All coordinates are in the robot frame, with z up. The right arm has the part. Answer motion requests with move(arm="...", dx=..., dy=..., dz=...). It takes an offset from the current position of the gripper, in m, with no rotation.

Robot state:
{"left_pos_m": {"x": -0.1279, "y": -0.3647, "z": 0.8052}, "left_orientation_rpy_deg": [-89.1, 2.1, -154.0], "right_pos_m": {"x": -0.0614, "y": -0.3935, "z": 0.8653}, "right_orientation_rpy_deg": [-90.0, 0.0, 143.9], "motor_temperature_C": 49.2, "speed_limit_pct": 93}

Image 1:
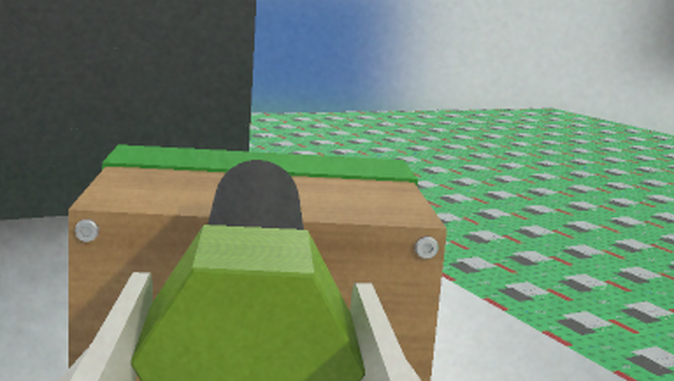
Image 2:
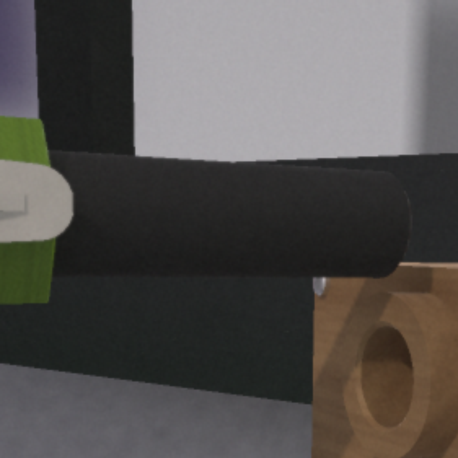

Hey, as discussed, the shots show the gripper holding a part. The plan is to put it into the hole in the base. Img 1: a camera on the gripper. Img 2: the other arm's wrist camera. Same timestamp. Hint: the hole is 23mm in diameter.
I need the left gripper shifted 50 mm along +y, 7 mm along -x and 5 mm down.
move(arm="left", dx=-0.0070, dy=0.0500, dz=-0.0050)
